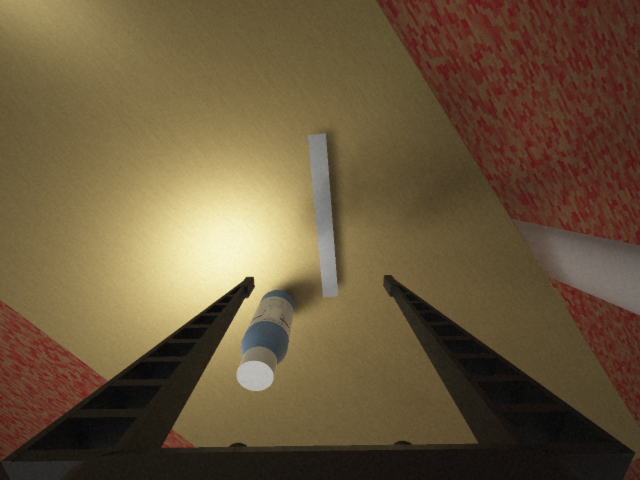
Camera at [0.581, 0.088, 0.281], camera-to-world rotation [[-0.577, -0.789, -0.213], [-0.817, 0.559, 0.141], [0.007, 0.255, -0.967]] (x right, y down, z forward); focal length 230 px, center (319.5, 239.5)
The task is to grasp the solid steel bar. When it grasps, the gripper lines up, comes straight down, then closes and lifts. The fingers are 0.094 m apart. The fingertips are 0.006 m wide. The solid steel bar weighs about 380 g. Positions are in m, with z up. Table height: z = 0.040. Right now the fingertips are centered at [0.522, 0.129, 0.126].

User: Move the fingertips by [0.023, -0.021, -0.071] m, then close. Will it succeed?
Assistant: Yes.
